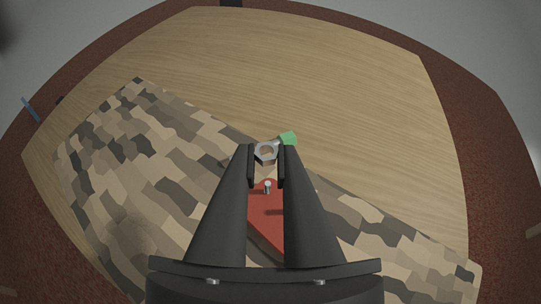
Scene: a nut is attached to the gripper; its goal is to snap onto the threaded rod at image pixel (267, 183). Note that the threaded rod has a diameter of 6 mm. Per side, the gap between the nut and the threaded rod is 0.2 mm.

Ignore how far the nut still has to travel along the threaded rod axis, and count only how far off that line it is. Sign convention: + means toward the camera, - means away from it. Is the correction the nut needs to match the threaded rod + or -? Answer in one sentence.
The correction is -.
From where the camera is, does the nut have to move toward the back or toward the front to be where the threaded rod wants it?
back
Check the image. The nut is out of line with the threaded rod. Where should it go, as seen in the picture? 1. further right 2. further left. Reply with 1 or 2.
1
